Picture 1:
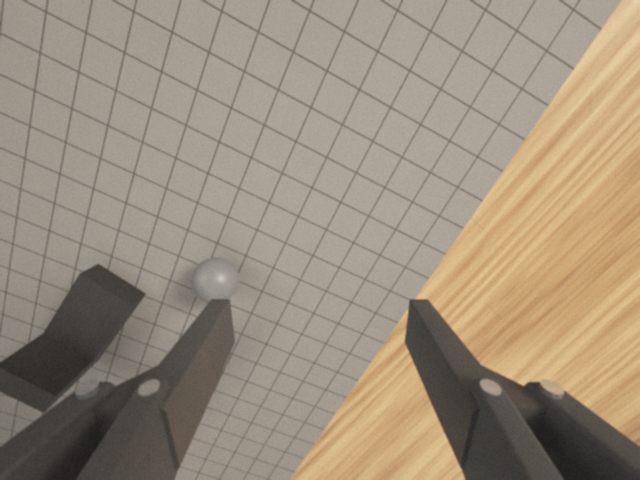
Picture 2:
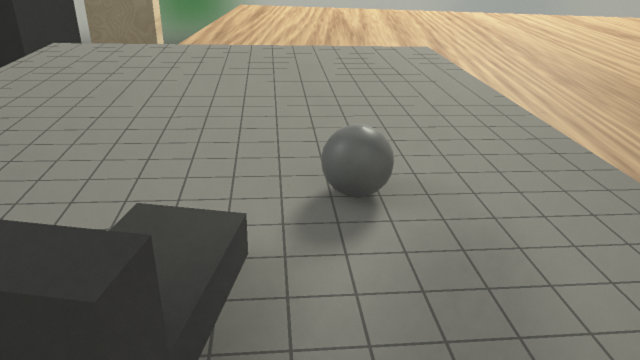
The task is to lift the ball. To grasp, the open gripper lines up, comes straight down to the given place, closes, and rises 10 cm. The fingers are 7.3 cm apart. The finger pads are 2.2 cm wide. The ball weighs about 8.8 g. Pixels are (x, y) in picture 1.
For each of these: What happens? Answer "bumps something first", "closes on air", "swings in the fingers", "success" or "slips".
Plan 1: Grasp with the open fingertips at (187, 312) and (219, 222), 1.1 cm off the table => success
